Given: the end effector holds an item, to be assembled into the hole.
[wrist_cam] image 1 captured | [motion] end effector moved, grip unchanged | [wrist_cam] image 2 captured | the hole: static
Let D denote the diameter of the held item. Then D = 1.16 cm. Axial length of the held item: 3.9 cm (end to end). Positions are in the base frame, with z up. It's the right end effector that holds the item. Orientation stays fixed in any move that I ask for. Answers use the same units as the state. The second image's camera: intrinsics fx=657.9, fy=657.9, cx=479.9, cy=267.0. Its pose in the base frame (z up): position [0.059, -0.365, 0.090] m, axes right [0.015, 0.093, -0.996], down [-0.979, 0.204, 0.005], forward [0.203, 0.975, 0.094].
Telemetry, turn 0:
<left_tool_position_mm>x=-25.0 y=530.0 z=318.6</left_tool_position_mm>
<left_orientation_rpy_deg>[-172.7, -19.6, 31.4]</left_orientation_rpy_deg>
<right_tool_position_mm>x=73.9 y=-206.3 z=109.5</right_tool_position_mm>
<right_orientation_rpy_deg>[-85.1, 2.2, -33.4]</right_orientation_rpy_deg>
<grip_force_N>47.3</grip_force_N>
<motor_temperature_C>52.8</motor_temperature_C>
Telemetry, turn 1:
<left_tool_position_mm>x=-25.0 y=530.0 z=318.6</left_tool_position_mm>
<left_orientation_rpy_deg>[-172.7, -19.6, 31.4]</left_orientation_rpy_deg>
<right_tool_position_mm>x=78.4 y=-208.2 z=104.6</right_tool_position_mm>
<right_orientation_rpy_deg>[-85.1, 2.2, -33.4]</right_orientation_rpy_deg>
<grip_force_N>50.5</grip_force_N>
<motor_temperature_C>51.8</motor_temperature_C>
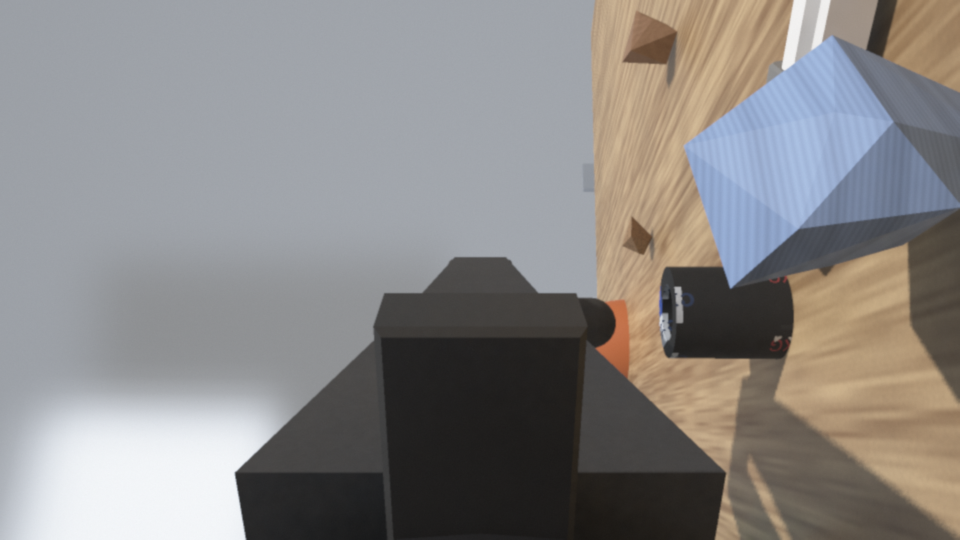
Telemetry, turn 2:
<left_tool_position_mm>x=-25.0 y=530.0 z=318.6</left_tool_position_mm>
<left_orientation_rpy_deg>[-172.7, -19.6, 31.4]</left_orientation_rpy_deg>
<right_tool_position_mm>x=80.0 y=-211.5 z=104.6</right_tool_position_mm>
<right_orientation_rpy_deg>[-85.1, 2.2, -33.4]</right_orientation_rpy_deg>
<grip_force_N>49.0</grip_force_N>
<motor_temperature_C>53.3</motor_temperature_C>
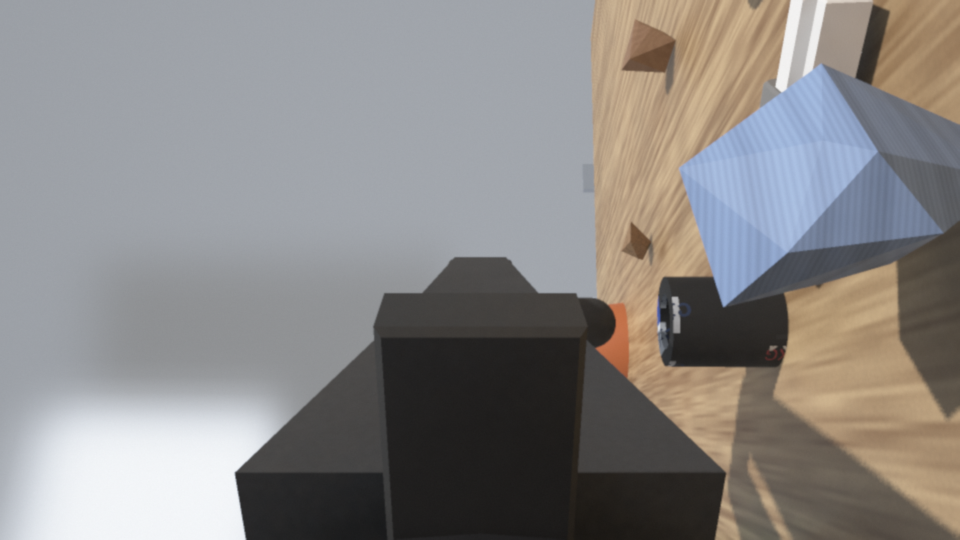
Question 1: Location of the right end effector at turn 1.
x=78.4 y=-208.2 z=104.6
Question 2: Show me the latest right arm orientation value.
[-85.1, 2.2, -33.4]
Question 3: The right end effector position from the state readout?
x=80.0 y=-211.5 z=104.6
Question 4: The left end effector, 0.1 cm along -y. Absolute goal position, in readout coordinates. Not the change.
x=-25.0 y=529.0 z=318.6
